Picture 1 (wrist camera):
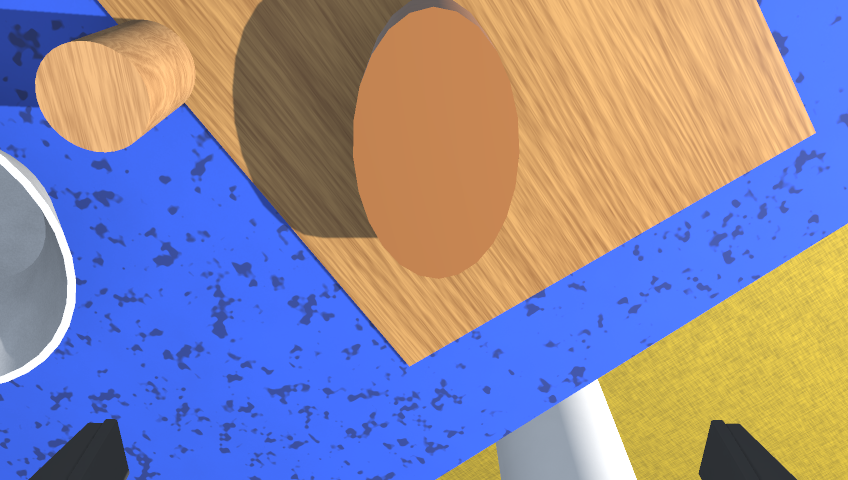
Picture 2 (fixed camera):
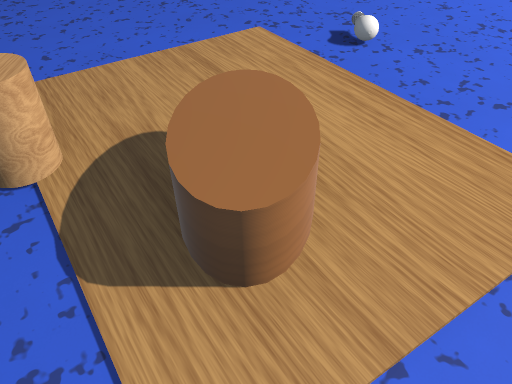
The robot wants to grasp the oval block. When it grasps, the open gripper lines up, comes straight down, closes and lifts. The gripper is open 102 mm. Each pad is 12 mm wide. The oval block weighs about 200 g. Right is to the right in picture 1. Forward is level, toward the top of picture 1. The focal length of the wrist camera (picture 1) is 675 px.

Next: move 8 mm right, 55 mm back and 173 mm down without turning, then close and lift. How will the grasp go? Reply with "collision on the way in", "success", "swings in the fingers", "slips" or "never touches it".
slips

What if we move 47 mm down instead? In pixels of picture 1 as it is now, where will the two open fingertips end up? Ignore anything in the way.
(204, 306) and (630, 307)
